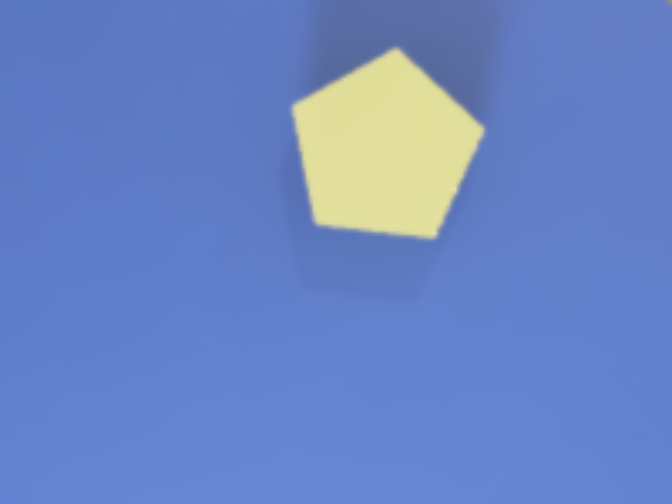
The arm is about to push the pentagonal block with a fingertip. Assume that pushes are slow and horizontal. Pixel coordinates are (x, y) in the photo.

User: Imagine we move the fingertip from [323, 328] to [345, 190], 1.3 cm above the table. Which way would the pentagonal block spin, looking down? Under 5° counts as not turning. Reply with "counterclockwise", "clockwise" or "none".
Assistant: clockwise
